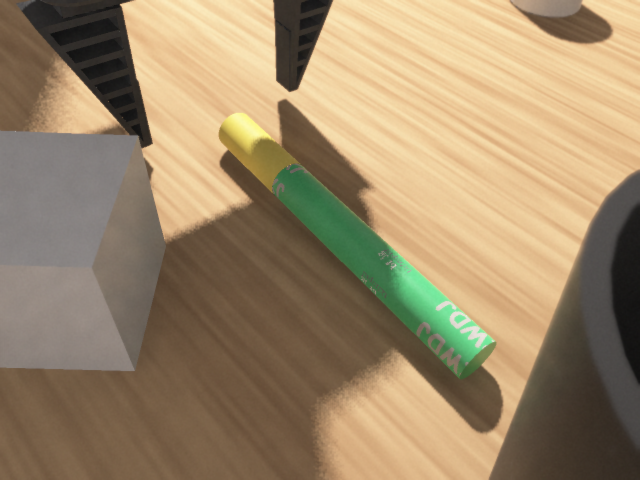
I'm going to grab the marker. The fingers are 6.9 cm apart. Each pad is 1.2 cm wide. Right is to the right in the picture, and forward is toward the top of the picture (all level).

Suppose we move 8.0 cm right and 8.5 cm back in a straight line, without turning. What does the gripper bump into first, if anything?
Nothing
